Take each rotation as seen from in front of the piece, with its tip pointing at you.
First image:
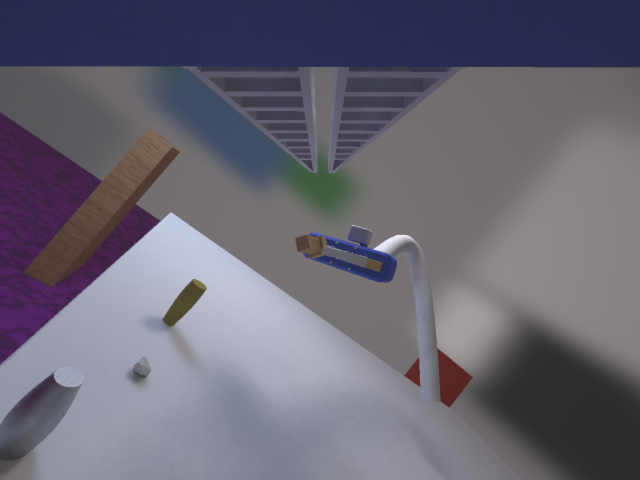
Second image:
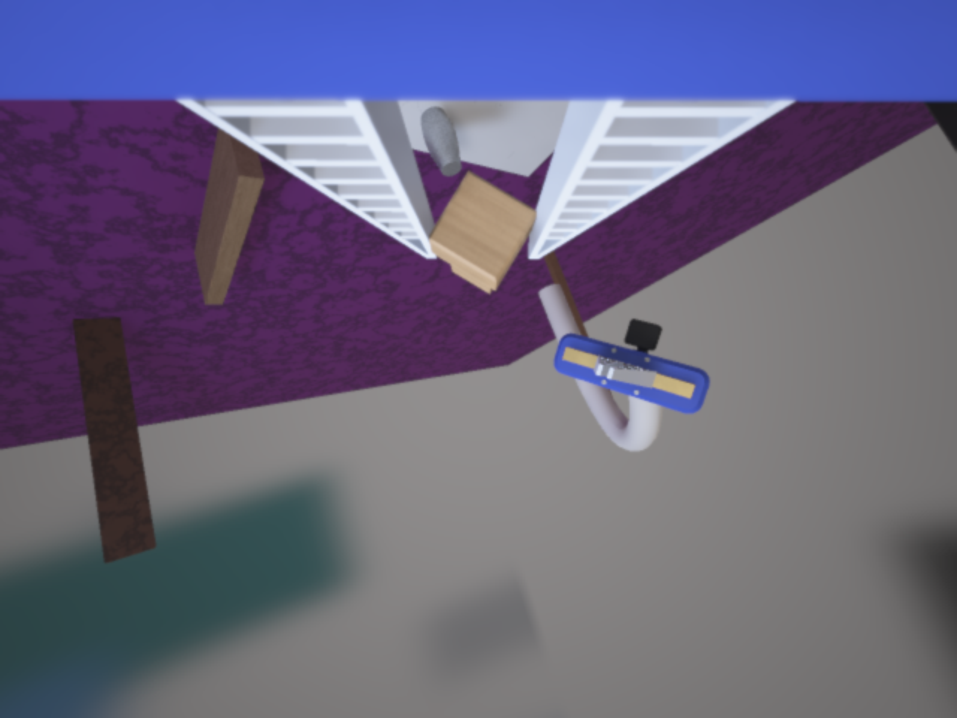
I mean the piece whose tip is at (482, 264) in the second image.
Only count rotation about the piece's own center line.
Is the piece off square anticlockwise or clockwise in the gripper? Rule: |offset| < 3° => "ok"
Anticlockwise
